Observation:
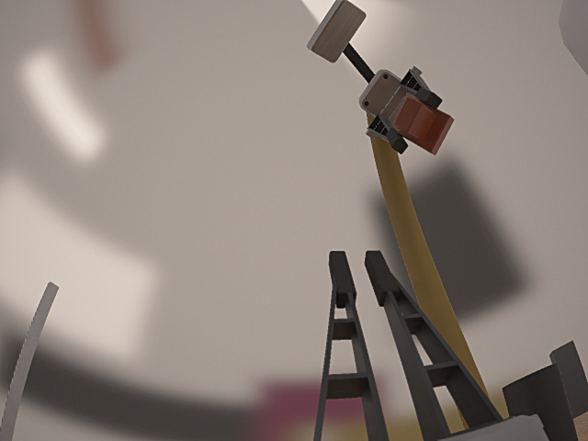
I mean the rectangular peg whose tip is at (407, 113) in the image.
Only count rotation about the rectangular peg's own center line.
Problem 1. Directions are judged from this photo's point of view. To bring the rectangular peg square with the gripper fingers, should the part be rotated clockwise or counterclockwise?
clockwise

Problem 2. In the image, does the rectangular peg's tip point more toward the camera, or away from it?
toward

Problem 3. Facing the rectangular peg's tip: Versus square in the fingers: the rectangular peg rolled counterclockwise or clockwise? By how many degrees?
counterclockwise, 10 degrees
